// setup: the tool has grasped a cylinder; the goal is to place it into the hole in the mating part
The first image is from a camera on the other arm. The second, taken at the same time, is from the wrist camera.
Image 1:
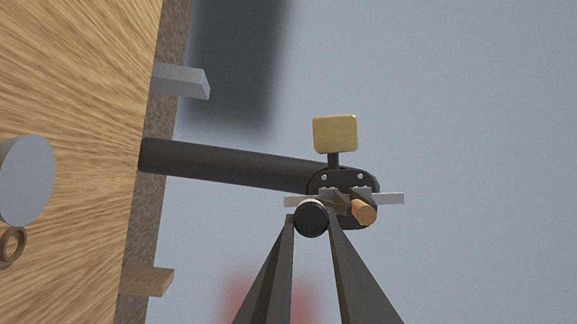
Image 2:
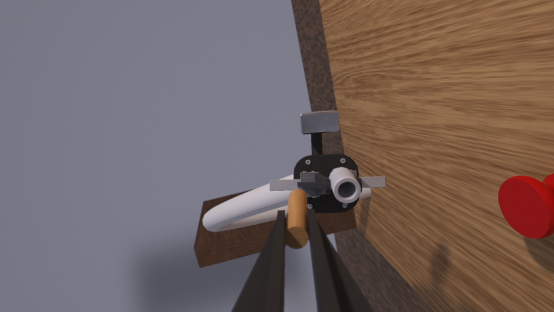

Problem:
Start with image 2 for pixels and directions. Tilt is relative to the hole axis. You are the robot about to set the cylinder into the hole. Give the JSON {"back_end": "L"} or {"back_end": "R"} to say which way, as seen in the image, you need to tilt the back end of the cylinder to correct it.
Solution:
{"back_end": "R"}
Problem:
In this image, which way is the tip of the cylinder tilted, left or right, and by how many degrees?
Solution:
Right, 2 degrees
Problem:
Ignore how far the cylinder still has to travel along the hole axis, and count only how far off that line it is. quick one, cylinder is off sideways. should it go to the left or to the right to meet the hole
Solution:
to the right
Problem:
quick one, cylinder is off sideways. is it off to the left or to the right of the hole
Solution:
to the left
